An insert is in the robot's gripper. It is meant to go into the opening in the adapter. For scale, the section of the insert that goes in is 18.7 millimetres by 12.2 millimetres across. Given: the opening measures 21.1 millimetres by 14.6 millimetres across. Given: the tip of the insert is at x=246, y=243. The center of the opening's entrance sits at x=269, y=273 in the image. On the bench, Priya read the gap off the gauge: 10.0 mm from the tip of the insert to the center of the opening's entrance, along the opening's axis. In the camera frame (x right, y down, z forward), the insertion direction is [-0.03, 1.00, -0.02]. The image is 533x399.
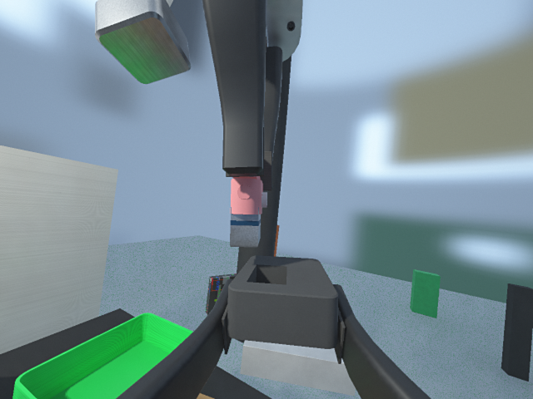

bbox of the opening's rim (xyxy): [246, 264, 287, 284]
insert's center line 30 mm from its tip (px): x=248, y=181
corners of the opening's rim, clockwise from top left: x=256, y=264, x=287, y=266, x=286, y=284, x=246, y=281
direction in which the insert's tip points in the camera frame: [-0.03, 1.00, -0.02]
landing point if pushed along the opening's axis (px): x=245, y=264
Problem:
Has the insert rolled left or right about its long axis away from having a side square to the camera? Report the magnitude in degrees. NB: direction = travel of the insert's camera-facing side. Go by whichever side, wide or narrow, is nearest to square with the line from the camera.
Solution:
left, 7°
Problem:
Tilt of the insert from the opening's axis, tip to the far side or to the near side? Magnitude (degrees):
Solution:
0°
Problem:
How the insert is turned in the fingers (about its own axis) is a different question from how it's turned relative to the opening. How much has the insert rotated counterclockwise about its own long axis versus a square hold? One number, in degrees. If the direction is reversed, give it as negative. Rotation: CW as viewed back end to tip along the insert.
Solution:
6
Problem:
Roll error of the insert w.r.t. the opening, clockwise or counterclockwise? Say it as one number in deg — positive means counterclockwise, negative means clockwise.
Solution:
6
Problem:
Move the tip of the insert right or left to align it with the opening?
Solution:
right
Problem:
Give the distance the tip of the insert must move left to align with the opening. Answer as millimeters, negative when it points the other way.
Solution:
-10.6
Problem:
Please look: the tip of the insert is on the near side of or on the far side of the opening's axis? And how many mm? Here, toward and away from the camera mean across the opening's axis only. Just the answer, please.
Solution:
far side, 12.2 mm
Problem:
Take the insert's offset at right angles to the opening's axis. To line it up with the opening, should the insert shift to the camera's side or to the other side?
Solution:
the camera's side
